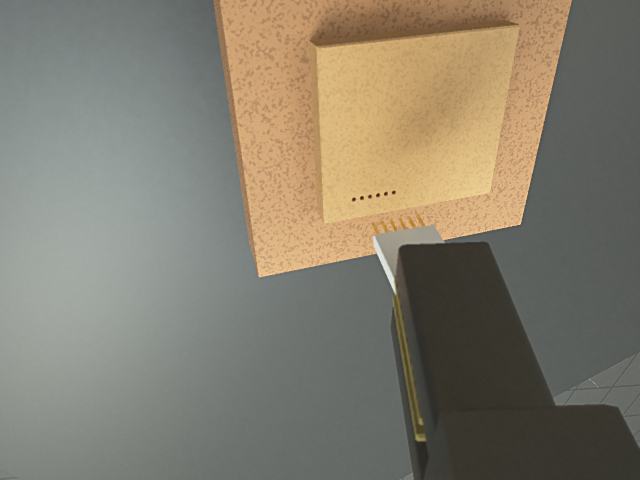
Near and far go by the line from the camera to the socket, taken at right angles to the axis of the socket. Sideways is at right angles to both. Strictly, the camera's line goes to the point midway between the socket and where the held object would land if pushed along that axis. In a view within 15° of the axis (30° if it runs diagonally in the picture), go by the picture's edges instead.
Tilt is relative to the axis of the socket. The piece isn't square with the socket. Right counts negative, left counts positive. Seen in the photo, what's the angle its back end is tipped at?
7°
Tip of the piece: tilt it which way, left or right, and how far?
7° to the left
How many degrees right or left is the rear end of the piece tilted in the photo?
7° left.
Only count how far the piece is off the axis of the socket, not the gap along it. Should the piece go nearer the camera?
No
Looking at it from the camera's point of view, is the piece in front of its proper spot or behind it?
front
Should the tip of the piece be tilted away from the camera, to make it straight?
Yes
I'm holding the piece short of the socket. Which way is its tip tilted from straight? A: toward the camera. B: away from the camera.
A
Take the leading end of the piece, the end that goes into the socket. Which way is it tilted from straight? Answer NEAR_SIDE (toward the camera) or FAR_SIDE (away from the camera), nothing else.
NEAR_SIDE
